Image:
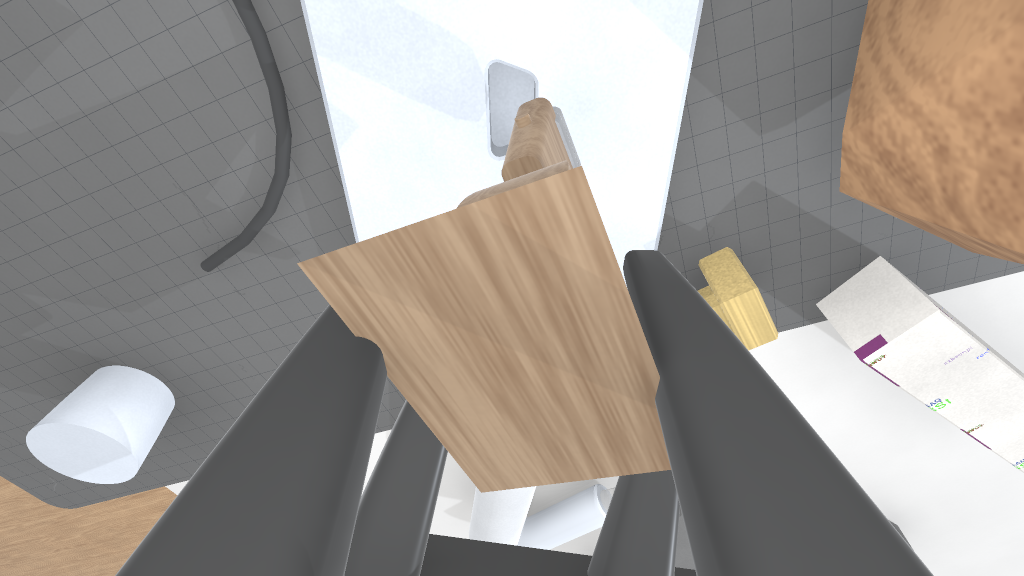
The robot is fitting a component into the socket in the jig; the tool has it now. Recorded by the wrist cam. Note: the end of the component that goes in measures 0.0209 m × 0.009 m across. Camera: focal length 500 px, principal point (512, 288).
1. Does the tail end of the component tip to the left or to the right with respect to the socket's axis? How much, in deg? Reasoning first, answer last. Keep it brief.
Tip at (553, 139)
50 mm back along its center line: (535, 260)
If it were straight, that would be at (574, 252)
The difference has a component of 40.4 px to the left
At about 6.39 px/mm, that's 40.4 / 6.39 = 6.3 mm
Its tail end leans asin(6.3 / 50) = 7° that way, so its tip points to the right
Answer: 7 deg left
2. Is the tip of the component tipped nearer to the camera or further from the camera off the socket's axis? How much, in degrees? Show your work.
Tip at (553, 139)
50 mm back along its center line: (535, 260)
If it were straight, that would be at (574, 252)
The difference has a component of 4.9 px further from the camera
At about 5.35 px/mm, that's 4.9 / 5.35 = 0.9 mm
Its tail end leans asin(0.9 / 50) = 1° that way, so its tip points nearer to the camera
Answer: 1 deg nearer
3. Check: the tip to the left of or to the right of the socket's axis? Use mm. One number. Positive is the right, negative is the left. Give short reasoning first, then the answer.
Tip at (553, 139), socket at (512, 112)
Gap along the axis ≈ 11.1 mm
Pushed straight in, it lands at (550, 124)
Its miss has a component of 37.3 px to the right
Scale that way ≈ 3.97 px/mm
Offset = 37.3 / 3.97 = 9.4 mm
Answer: 9.4
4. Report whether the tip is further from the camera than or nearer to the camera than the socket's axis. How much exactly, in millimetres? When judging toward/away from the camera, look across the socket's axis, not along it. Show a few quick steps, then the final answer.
Tip at (553, 139), socket at (512, 112)
Gap along the axis ≈ 11.1 mm
Pushed straight in, it lands at (550, 124)
Its miss has a component of 16.2 px further from the camera
Scale that way ≈ 3.97 px/mm
Offset = 16.2 / 3.97 = 4.1 mm
Answer: 4.1 mm further
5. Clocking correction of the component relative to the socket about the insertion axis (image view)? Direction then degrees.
CW 23 deg
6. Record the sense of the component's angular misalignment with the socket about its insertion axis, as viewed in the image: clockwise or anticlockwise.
anticlockwise
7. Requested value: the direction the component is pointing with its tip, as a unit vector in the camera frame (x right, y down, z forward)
[0.12, -0.61, 0.78]
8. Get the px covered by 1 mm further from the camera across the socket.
4.0
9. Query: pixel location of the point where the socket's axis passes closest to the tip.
(512, 127)
